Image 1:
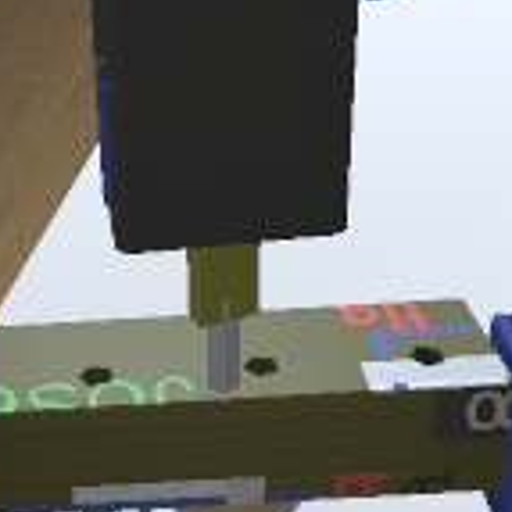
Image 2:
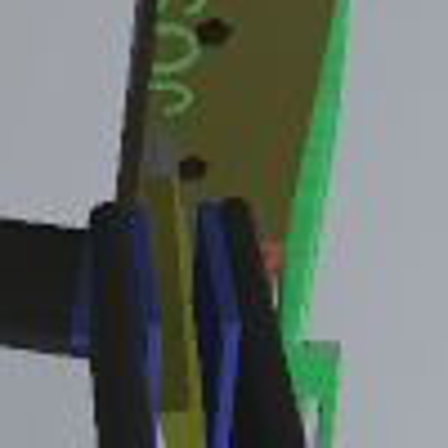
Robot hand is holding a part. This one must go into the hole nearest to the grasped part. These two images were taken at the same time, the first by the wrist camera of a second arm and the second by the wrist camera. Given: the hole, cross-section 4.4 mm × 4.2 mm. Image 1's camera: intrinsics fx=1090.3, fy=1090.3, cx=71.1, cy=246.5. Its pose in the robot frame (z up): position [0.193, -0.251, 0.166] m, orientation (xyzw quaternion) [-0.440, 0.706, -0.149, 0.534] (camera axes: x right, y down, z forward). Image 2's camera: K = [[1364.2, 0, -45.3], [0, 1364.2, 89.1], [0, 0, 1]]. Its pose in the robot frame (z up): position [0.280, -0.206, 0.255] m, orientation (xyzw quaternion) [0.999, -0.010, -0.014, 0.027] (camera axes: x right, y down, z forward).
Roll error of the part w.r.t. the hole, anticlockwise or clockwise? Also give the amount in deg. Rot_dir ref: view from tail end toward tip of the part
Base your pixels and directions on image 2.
Hard to tell from this view: probably between 10° anticlockwise and 43° anticlockwise. A closer look or another angle would help.

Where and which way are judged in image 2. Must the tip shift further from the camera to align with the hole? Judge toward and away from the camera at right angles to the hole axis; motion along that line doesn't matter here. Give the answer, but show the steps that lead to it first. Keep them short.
Image 2: tip at [160, 139], hole at [191, 169]
Image 1: tip at [222, 384], hole at [261, 366]
Let g be the gap along the axis, d the offset away from image 2's camera, and s the offset to the right in image 2
s ≈ -3.0 mm
In image 2 it looks -4.1 mm out along the axis: 0.67 g + 0.74 d + 0.01 s = -4.1
In image 1 it looks -4.5 mm across the axis (right is positive): 0.92 d - 0.39 s = -4.5
Solving: g = 0.7 mm, d = -6.2 mm
Answer: Yes
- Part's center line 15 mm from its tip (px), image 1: [223, 279]
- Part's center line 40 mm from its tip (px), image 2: [179, 410]
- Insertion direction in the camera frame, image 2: [0.01, -0.61, 0.79]
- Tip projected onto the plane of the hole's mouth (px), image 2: [159, 135]
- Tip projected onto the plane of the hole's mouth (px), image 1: [222, 389]
